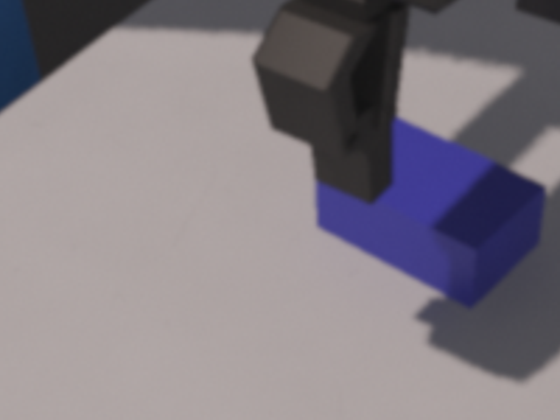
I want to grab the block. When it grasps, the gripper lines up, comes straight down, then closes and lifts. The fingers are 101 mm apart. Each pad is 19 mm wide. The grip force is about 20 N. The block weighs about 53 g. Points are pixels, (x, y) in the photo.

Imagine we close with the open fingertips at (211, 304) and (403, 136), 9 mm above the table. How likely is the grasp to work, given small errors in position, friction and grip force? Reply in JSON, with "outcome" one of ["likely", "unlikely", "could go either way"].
{"outcome": "could go either way"}
